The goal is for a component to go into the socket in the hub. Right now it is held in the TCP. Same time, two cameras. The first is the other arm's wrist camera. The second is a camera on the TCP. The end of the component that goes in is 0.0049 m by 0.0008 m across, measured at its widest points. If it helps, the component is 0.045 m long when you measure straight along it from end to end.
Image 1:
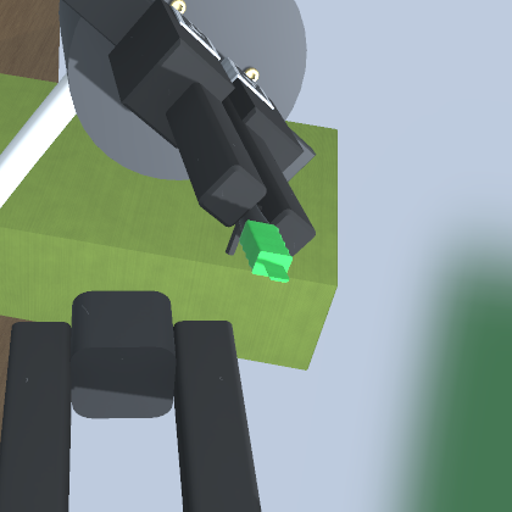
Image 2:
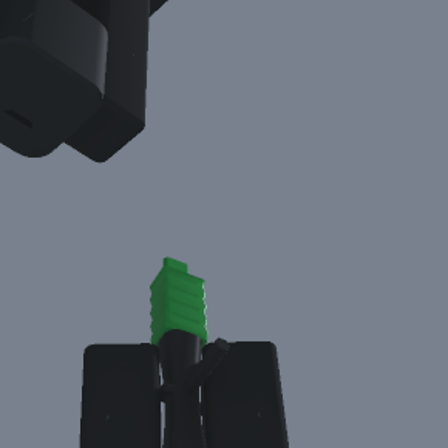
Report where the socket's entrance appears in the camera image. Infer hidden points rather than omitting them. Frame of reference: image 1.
[128, 314]

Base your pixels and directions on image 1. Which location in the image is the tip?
[279, 279]

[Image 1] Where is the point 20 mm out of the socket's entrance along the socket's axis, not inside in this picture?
[125, 251]

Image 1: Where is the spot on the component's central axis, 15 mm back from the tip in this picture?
[262, 244]

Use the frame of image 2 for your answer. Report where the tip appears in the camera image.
[176, 261]

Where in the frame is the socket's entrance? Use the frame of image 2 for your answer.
[20, 118]

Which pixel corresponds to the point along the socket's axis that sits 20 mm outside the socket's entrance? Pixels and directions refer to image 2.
[7, 210]

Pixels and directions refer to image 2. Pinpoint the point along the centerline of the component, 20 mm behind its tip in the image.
[179, 343]

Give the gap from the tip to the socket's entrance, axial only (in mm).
12

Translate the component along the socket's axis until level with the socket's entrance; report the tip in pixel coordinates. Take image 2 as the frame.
[177, 209]

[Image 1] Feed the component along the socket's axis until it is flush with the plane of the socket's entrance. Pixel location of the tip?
[287, 318]

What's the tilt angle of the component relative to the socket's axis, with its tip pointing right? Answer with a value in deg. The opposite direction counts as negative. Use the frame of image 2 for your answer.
-1.1

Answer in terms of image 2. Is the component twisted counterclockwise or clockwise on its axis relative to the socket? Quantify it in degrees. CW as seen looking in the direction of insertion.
14.7° counterclockwise

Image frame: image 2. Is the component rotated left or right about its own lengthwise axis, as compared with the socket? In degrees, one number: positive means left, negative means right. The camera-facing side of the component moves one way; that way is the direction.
14.7

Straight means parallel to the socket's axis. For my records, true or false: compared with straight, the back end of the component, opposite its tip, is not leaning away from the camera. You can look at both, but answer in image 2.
True

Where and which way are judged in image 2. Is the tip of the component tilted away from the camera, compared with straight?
Yes

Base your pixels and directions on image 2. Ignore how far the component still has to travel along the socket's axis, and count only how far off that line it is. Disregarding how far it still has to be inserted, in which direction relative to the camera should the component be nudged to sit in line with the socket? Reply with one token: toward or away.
toward

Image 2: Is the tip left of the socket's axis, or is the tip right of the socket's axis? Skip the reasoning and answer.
right

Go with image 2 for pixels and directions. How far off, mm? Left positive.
-27 mm

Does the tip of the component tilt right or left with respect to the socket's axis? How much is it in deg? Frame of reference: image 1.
6.2° right
